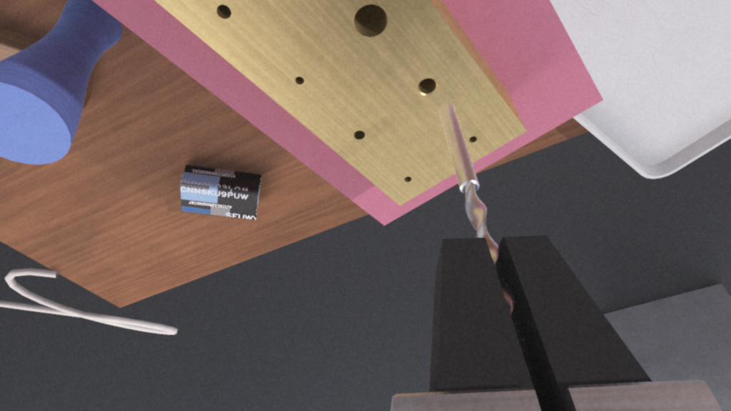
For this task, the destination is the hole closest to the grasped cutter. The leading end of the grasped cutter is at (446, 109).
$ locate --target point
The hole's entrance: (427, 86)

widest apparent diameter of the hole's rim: 18 px
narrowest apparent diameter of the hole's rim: 15 px
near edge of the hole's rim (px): (425, 79)
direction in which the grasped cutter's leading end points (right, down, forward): [-0.05, -0.73, 0.68]
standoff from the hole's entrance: 10.8 mm
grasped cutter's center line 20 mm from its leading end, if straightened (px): (463, 167)
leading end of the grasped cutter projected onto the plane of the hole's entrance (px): (439, 83)

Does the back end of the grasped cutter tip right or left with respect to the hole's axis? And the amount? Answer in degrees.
0°

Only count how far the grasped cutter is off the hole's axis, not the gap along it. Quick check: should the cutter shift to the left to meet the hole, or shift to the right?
It should shift to the left.

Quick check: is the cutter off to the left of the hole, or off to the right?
It's off to the right.
